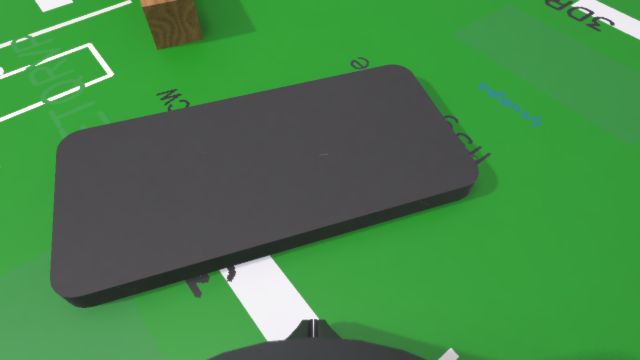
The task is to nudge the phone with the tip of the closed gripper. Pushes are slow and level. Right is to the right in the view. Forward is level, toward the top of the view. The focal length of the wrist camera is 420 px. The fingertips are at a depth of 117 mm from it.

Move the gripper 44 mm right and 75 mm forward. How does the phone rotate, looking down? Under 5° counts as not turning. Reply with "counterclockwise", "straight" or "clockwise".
counterclockwise

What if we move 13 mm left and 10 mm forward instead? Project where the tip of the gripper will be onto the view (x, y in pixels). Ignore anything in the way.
(271, 295)
